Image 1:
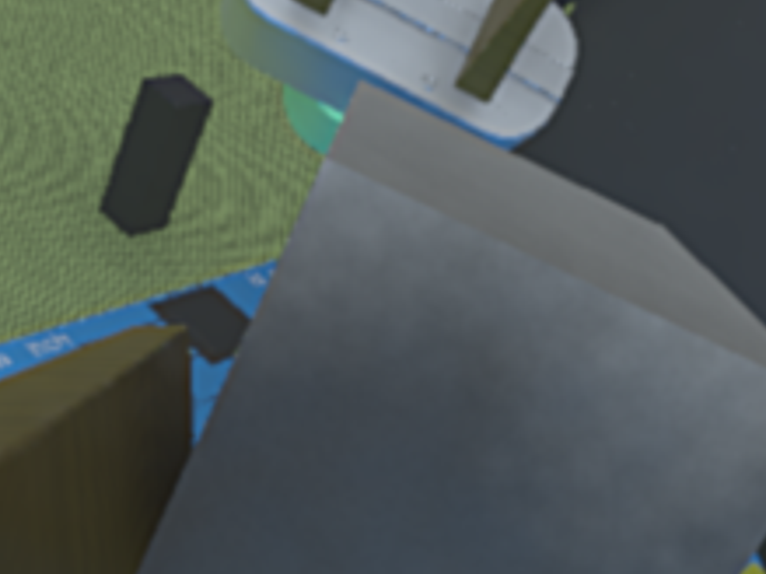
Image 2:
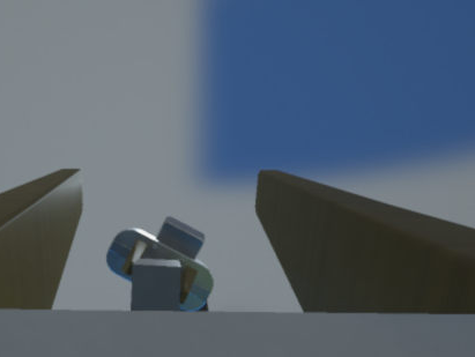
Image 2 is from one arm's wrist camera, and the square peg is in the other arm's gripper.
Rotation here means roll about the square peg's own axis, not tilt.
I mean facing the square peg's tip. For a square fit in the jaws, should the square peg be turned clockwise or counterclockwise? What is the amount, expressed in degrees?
25° clockwise
